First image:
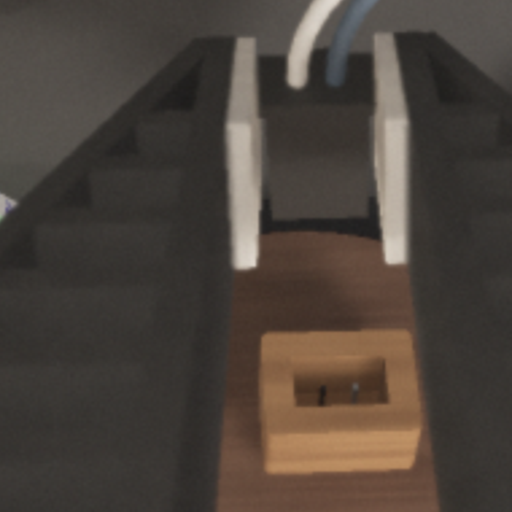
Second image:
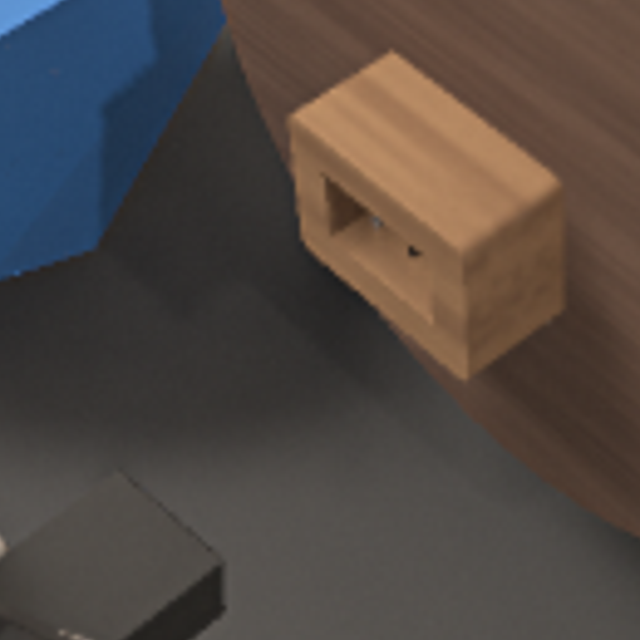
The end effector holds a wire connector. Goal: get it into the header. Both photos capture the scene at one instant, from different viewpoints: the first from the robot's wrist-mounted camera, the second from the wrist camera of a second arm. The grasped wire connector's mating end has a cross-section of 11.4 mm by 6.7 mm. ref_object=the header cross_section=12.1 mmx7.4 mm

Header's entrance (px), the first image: (340, 380)
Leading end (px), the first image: (319, 196)
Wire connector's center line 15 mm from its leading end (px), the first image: (317, 121)
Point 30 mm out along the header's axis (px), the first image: (359, 240)
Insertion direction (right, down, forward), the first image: [-0.06, 0.64, 0.76]
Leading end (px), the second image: (174, 539)
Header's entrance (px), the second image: (377, 248)
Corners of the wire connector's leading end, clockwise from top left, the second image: (121, 467), (226, 558), (228, 610), (126, 521)
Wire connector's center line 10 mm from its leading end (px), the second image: (70, 619)
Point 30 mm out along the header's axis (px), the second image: (52, 468)
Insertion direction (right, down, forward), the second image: [0.74, -0.51, 0.44]
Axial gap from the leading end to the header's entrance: 23.5 mm
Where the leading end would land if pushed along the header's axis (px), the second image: (413, 369)
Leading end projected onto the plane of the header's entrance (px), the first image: (308, 307)

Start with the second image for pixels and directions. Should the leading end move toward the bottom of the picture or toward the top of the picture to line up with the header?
Up

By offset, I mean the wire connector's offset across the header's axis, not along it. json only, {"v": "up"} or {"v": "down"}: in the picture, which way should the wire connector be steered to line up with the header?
{"v": "up"}

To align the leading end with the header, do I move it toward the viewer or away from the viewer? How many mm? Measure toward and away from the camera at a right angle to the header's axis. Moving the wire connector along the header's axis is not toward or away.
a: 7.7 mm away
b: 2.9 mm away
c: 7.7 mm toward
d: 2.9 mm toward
c

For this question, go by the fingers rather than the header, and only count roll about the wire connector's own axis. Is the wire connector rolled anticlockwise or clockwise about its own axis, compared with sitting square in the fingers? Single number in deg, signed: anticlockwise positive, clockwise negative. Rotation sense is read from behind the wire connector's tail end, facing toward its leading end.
0

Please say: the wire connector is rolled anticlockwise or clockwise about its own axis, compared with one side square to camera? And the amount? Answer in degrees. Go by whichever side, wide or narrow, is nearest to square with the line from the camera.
29° anticlockwise

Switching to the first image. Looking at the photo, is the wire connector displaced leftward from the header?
Yes

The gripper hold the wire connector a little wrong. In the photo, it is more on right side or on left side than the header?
Left side
